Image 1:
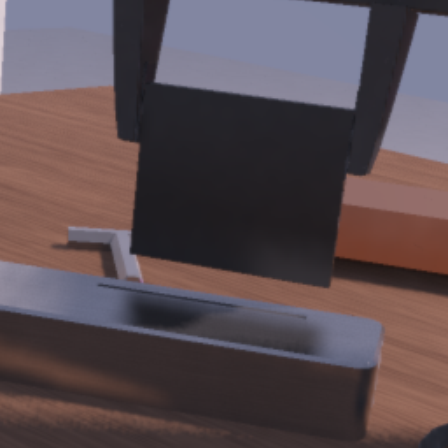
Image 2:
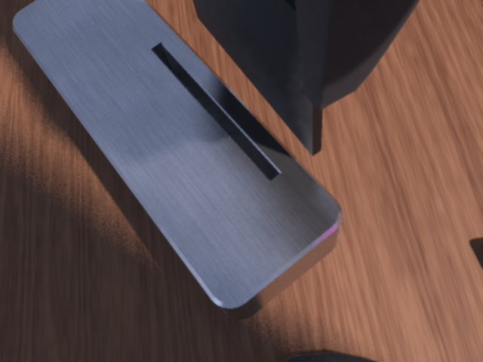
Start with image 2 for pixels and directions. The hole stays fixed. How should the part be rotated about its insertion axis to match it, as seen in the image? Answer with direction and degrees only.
counterclockwise 4 degrees
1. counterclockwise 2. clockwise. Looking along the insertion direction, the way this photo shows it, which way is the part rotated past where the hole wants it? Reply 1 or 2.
2
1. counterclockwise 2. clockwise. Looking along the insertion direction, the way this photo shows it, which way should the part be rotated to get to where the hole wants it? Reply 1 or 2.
1
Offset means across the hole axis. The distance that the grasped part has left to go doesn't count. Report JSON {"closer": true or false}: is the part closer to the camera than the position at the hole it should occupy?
{"closer": false}
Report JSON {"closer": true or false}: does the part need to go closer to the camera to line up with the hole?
{"closer": true}
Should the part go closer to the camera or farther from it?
Closer
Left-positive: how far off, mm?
-14.9 mm
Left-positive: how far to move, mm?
14.9 mm
